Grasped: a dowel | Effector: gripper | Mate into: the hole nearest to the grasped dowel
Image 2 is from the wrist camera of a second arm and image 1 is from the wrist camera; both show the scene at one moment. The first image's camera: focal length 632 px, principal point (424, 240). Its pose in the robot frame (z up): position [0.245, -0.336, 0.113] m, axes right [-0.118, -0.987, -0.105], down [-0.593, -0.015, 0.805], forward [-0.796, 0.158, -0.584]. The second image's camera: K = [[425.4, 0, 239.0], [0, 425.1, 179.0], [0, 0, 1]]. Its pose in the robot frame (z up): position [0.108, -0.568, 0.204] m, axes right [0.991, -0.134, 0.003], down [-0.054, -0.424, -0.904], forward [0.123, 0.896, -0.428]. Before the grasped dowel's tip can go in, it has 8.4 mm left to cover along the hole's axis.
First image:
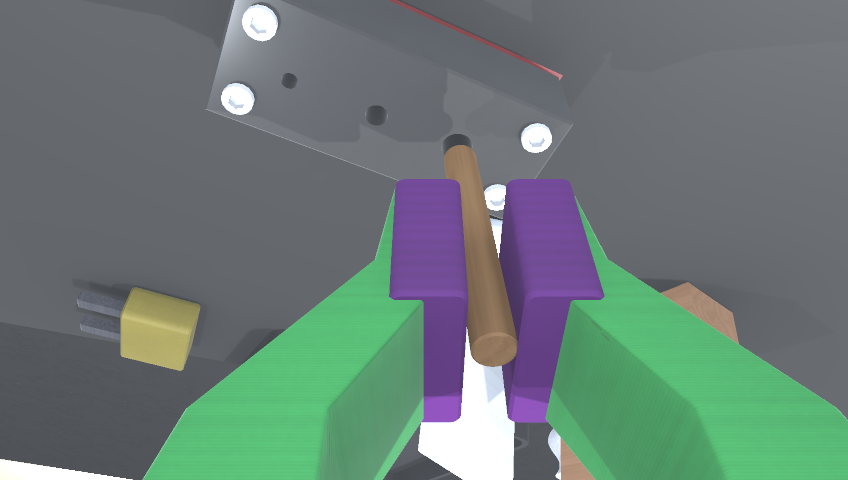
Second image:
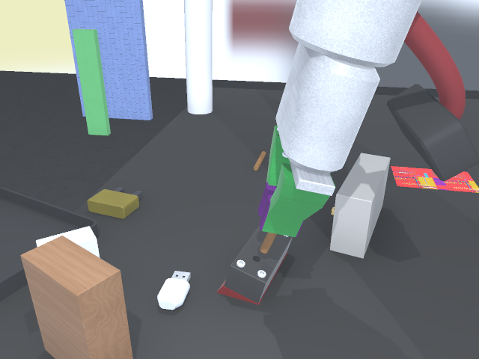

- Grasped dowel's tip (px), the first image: (459, 158)
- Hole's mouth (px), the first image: (457, 147)
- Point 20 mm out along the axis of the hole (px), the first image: (461, 208)
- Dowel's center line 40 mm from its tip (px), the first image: (485, 300)
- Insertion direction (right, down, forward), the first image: [0.00, -0.65, 0.76]
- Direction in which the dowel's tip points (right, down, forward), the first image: [-0.04, -0.59, 0.81]
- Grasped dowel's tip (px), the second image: (263, 250)
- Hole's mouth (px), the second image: (256, 258)
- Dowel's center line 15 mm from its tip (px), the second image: (271, 235)
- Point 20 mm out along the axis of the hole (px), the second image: (264, 237)
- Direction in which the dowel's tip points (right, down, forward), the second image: [-0.32, 0.79, 0.53]
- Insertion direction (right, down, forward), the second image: [-0.24, 0.83, 0.50]
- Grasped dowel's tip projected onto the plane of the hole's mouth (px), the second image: (260, 259)
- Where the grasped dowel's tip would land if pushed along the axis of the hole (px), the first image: (457, 135)
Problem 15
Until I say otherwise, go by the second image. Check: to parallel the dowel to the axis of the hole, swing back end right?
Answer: No
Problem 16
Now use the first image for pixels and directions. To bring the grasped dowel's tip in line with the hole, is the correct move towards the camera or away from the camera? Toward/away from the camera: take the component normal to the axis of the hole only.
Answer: Away
